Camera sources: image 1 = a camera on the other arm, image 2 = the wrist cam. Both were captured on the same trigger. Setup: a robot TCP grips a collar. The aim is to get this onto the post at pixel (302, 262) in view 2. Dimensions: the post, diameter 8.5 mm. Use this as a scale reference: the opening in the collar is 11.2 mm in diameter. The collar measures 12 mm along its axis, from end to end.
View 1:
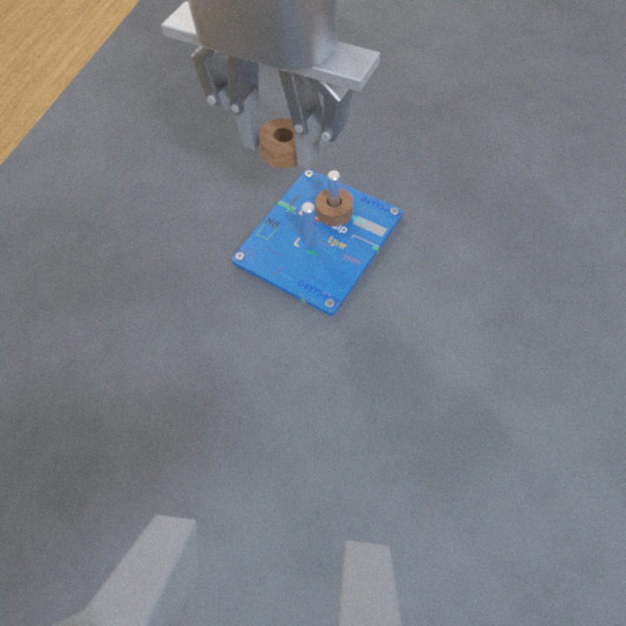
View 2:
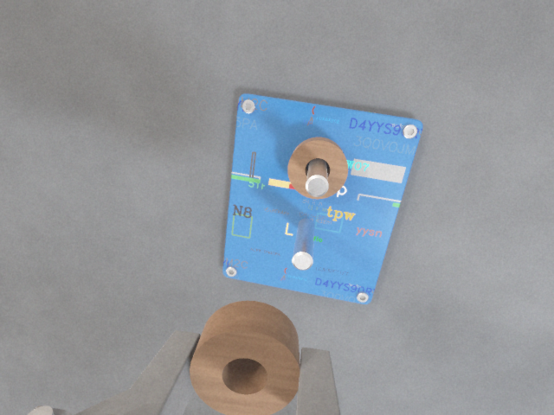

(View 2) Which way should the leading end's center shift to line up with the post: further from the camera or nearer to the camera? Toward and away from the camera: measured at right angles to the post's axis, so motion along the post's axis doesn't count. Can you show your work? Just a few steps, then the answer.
View 2: leading end at (250, 341), post at (302, 262)
View 1: leading end at (283, 151), post at (307, 206)
Let g be the gap along the axis, d the offset away from view 2's camera, and s the offset to the right in view 2
s ≈ -11.9 mm
In view 2 it looks 23.6 mm out along the axis: 0.49 g + 0.87 d + 0.08 s = 23.6
In view 1 it looks 32.2 mm out along the axis: 0.66 g - 0.6 d - 0.46 s = 32.2
Solving: g = 43.7 mm, d = 3.6 mm
Answer: Nearer
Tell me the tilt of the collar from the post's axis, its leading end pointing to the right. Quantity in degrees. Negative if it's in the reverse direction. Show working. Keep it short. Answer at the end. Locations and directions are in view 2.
Leading end at (250, 341)
10 mm back along its center line: (245, 370)
If it were straight, that would be at (242, 371)
The difference has a component of 3.7 px to the right
At about 3.99 px/mm, that's 3.7 / 3.99 = 0.9 mm
Its tail end leans asin(0.9 / 10) = 5° that way, so its leading end points to the left
Answer: -5
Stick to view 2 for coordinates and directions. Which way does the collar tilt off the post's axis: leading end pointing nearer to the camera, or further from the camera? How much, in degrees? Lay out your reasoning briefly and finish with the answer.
Leading end at (250, 341)
10 mm back along its center line: (245, 370)
If it were straight, that would be at (242, 371)
The difference has a component of 1.6 px nearer to the camera
At about 2.99 px/mm, that's 1.6 / 2.99 = 0.5 mm
Its tail end leans asin(0.5 / 10) = 3° that way, so its leading end points further from the camera
Answer: 3 deg further
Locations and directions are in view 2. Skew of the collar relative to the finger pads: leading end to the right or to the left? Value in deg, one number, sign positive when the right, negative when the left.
-6
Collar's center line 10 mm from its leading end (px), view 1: (283, 137)
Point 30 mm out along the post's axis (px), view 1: (304, 172)
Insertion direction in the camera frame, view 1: [0.05, 0.48, 0.87]
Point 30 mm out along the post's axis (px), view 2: (297, 309)
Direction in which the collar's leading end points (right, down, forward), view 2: [0.03, -0.30, 0.95]
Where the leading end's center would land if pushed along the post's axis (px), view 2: (272, 263)
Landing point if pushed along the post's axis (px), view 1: (289, 202)
